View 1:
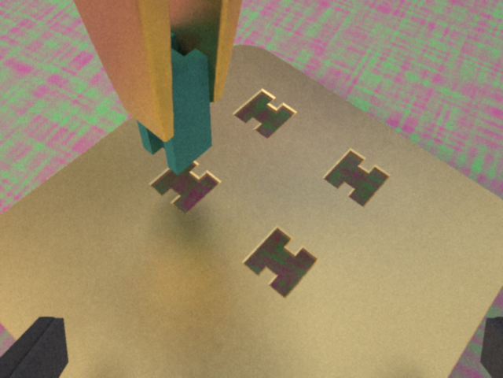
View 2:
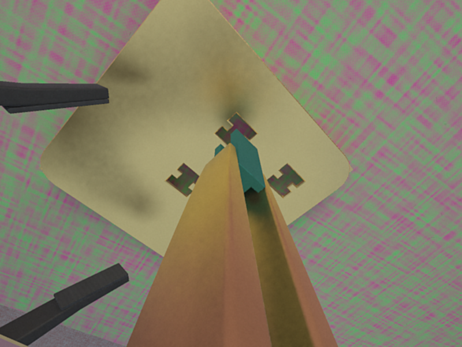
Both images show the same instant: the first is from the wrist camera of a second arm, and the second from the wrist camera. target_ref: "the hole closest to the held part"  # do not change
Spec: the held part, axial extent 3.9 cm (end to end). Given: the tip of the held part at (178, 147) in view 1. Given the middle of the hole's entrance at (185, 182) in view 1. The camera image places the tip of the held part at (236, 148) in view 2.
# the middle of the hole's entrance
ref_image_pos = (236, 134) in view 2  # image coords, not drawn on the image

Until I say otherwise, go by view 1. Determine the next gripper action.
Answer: It's lined up and straight, so guide it straight in.
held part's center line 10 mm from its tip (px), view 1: (175, 128)
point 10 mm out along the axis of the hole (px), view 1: (182, 167)
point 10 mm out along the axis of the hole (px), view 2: (236, 140)
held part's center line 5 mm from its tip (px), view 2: (236, 152)
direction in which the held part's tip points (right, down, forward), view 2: [-0.02, -0.49, 0.87]
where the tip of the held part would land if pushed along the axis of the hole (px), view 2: (235, 133)
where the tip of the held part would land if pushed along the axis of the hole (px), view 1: (183, 183)
